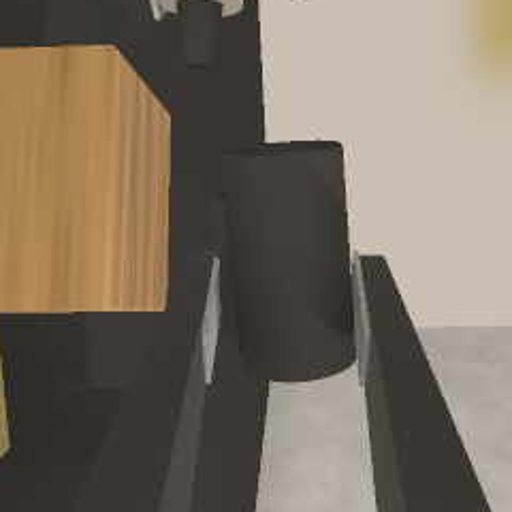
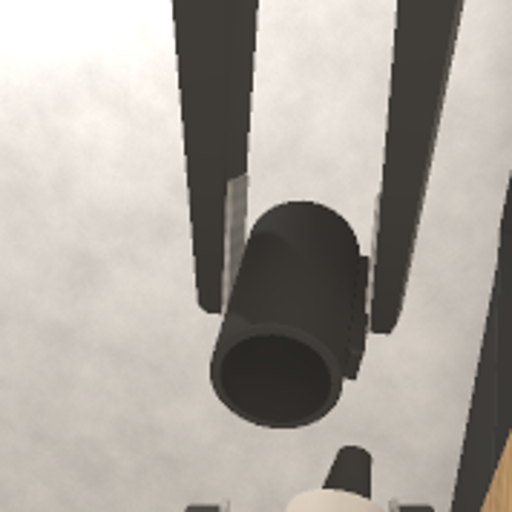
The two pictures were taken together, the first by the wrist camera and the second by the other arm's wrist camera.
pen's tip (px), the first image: [197, 66]
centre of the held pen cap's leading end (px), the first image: [282, 147]
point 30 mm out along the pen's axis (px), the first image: [191, 260]
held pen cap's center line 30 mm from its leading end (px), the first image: [297, 328]
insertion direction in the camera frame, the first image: [0.03, -1.00, 0.05]
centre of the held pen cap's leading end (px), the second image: [275, 380]
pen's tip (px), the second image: [354, 455]
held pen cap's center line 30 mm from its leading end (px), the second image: [300, 266]
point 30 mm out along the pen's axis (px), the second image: [391, 293]
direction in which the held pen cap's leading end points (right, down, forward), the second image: [-0.11, 0.64, -0.76]
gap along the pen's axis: 12 mm
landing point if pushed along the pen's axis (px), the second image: [254, 448]
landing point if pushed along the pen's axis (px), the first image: [284, 71]
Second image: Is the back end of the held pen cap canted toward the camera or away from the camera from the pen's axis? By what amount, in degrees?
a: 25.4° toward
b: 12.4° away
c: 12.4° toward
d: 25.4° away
b
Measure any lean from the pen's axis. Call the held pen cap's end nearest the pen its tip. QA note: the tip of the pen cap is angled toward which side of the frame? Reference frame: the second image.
Right
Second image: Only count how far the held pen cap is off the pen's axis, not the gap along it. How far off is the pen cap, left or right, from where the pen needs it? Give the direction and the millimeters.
13 mm left
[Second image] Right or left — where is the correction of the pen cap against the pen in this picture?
Right
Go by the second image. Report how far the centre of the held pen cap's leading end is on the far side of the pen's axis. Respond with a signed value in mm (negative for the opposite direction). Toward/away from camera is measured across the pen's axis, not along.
+4
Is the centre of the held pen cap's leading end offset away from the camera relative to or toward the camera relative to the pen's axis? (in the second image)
away
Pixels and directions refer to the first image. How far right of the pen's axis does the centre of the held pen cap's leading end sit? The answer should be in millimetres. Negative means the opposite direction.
+14
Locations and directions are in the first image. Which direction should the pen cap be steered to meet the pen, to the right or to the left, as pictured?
It should be steered to the left.
